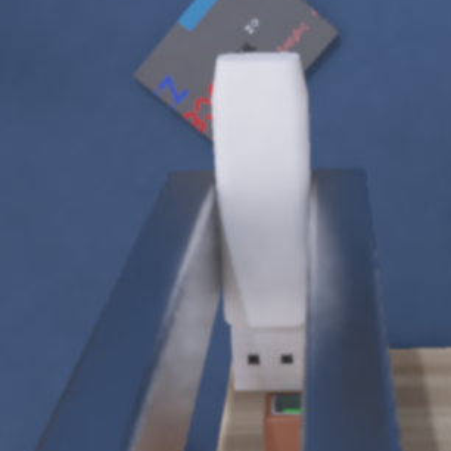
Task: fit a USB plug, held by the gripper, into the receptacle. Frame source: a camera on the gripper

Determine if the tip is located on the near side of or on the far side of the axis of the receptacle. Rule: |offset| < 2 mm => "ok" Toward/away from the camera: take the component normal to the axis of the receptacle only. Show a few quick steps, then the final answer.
Tip at (272, 383), receptacle at (313, 403)
Gap along the axis ≈ 1.7 mm
Pushed straight in, it lands at (272, 392)
Its miss has a component of 12.9 px to the far side
Scale that way ≈ 3.26 px/mm
Offset = 12.9 / 3.26 = 4.0 mm
=> far side
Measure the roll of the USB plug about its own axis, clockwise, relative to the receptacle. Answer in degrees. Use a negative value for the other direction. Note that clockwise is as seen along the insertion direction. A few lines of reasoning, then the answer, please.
Across its tip, its midline runs from (235, 384) to (309, 383)
Matched to the receptacle, that would run from (235, 384) to (309, 383)
So it's rolled about 0°
=> 0
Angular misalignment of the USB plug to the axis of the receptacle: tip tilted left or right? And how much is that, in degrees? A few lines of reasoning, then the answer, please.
Tip at (272, 383)
50 mm back along its center line: (259, 82)
If it were straight, that would be at (259, 82)
The difference has a component of 0.0 px right
At about 6.87 px/mm, that's 0.0 / 6.87 = 0.0 mm
Its back end leans asin(0.0 / 50) = 0° that way
=> 0 deg
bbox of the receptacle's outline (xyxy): [273, 394, 353, 413]
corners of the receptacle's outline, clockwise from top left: (275, 396), (352, 394), (353, 411), (273, 413)
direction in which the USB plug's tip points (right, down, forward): [0.02, 0.94, 0.33]
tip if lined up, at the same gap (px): (313, 394)
